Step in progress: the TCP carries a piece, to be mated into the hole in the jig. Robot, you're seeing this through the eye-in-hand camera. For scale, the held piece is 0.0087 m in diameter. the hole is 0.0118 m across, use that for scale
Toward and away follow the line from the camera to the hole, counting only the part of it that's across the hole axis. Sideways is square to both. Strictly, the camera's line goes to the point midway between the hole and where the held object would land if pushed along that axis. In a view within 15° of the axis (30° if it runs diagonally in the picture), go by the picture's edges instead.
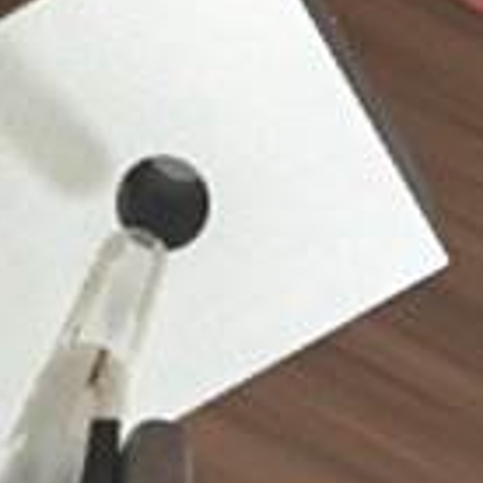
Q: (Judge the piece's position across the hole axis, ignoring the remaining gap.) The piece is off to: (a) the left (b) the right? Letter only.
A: a
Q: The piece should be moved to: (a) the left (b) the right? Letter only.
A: b
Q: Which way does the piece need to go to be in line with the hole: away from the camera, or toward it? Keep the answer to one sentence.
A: It needs to go toward the camera.
